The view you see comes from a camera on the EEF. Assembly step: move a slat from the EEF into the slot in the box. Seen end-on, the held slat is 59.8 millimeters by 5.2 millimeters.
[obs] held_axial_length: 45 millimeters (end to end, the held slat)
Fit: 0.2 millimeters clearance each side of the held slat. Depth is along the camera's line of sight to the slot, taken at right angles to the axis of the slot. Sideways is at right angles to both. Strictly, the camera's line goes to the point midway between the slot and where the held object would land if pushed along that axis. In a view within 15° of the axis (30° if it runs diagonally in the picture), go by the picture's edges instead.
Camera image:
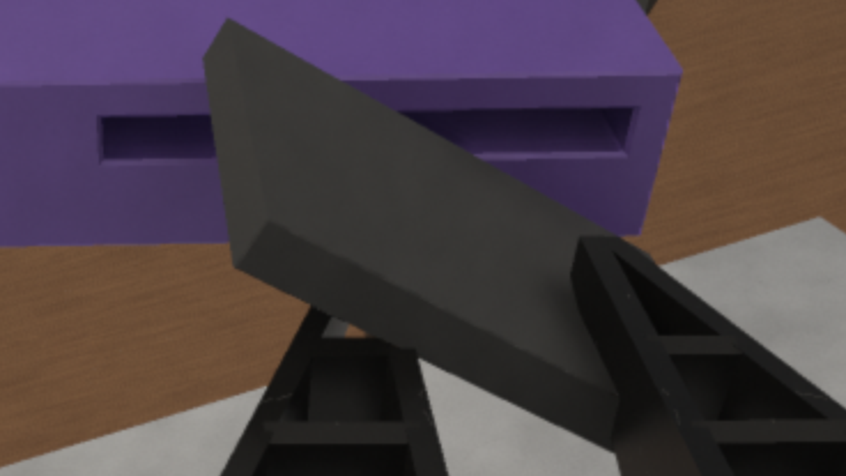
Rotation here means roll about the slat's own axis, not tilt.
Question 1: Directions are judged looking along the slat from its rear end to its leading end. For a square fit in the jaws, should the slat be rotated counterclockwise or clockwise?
Counterclockwise
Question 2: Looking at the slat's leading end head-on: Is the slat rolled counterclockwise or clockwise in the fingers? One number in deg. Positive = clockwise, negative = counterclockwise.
-31
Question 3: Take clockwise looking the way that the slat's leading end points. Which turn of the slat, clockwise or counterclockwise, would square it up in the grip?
Counterclockwise
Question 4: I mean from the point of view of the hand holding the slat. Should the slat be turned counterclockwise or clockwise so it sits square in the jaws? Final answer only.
Counterclockwise
